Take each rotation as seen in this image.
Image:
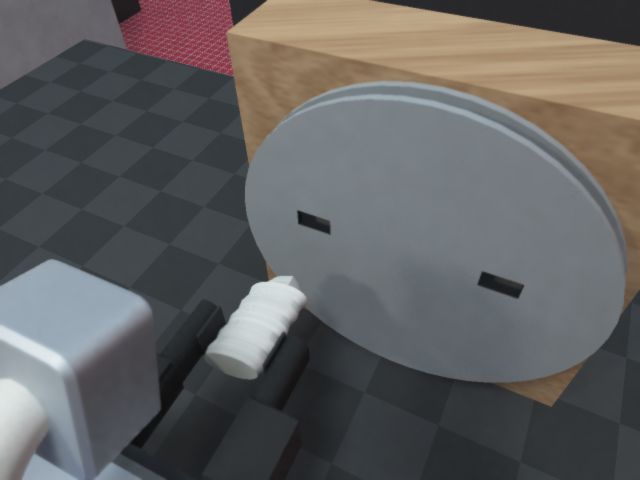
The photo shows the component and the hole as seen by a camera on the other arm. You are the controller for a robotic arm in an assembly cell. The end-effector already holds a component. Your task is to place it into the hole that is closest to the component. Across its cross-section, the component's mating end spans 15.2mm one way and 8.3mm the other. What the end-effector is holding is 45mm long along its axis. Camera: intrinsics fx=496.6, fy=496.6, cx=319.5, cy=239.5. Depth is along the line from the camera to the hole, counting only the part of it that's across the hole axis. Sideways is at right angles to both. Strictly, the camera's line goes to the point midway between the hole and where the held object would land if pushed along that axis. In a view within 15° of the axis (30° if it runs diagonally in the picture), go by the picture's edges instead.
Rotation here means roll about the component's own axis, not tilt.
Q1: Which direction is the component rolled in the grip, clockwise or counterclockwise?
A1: Counterclockwise

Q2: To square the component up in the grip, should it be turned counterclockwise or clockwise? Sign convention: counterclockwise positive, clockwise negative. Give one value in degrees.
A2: -31
